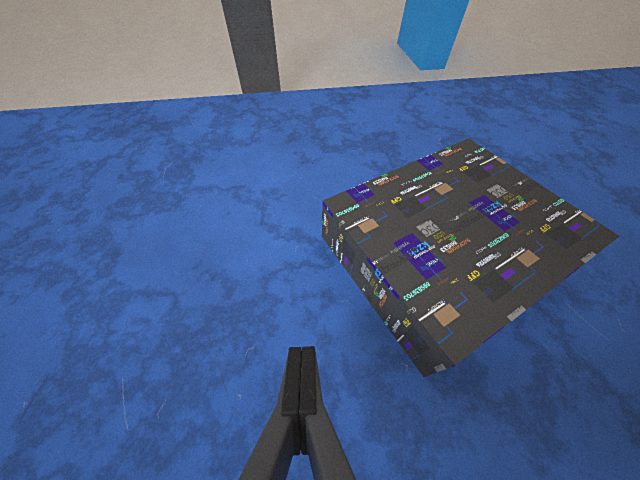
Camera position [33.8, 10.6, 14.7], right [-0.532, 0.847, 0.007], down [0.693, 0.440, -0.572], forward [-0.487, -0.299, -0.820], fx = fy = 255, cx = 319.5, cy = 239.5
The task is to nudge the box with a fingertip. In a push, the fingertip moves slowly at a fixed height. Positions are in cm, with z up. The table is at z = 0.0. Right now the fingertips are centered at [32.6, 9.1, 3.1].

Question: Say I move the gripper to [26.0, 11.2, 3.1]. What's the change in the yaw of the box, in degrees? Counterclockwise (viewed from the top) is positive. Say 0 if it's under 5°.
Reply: 0

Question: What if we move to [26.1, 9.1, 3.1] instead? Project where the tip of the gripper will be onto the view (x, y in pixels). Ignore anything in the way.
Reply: [371, 251]

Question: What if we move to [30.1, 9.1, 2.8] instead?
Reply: [333, 315]

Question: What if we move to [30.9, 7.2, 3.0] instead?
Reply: [290, 306]

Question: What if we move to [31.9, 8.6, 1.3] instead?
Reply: [304, 350]

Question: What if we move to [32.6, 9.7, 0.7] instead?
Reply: [316, 380]
